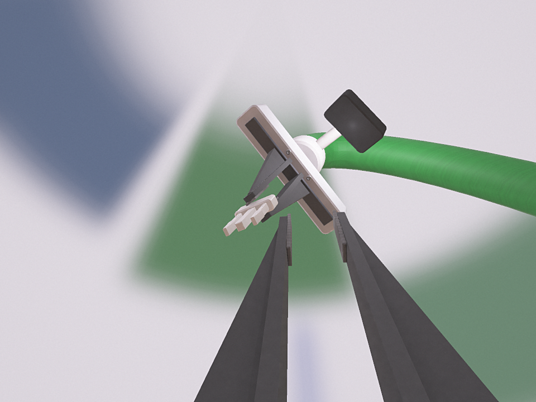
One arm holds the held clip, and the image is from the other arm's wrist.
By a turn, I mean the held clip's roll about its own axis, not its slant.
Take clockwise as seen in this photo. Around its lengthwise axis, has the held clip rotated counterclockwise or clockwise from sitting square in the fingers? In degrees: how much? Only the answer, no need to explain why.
14° clockwise
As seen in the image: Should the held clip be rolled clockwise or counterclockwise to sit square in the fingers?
counterclockwise
